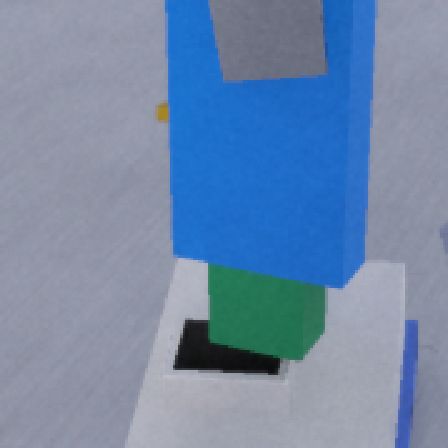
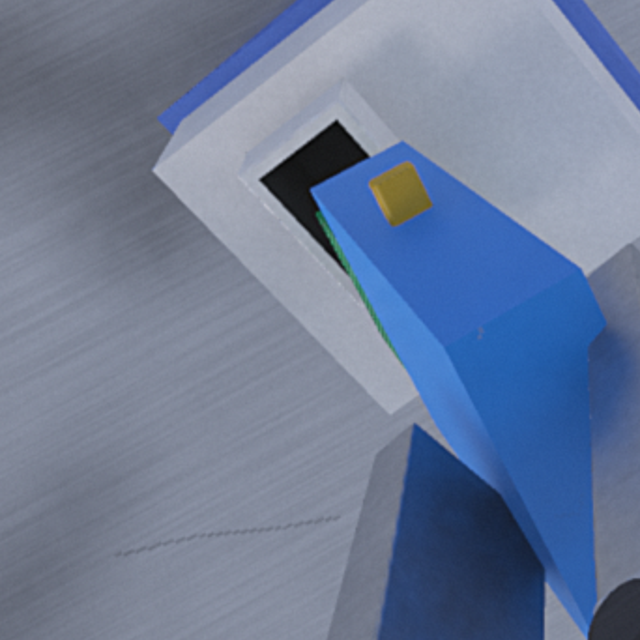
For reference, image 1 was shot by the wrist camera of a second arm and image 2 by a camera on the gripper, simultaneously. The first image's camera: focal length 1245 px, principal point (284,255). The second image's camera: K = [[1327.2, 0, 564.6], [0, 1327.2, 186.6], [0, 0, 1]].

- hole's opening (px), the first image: (230,346)
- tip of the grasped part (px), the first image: (267,338)
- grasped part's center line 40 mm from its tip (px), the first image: (269,141)
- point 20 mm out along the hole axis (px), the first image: (219,272)
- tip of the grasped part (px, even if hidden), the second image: (388,252)
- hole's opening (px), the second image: (349,207)
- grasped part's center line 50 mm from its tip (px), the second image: (504,379)
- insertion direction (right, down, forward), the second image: [-0.08, -0.37, 0.93]
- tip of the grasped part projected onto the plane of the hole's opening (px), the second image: (388,245)
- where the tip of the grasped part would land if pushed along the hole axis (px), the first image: (268,346)

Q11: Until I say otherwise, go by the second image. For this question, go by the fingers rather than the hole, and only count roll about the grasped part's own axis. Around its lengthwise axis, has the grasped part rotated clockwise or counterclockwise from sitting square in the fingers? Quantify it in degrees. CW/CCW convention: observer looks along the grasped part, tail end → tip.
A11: clockwise, 22°

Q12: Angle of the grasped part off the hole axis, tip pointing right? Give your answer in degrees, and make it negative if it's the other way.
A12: -14

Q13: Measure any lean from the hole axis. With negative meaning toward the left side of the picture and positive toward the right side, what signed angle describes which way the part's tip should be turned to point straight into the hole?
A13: +14°

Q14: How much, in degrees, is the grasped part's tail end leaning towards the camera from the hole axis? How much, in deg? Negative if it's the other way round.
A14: 12

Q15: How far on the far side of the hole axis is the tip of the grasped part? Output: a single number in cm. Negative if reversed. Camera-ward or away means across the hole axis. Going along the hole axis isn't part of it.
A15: 0.46

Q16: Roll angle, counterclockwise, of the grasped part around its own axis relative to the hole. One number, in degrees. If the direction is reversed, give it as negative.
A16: -14
